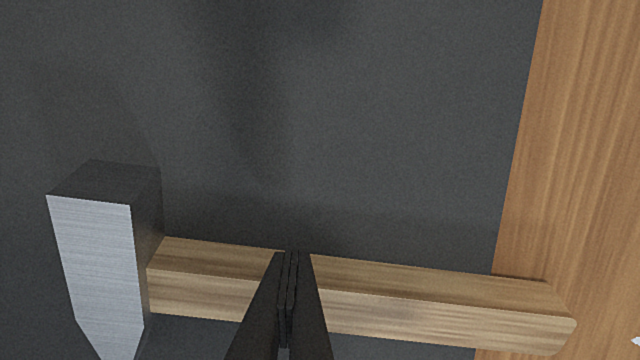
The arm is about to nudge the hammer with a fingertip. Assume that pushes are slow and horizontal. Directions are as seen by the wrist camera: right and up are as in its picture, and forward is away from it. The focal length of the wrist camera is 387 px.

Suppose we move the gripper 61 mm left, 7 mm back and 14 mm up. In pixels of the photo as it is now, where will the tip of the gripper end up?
(97, 227)

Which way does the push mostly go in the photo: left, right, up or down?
left

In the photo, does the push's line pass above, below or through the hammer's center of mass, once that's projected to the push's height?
Above it

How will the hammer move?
It slides, and turns counterclockwise by about 20° (seen from above).
